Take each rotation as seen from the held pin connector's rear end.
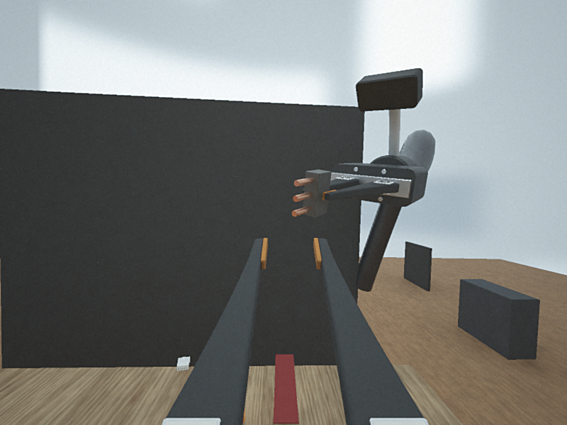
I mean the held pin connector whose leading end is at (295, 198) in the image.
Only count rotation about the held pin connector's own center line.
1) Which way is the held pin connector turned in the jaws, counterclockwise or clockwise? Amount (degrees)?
Counterclockwise, 4°
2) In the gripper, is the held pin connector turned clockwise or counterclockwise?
Counterclockwise
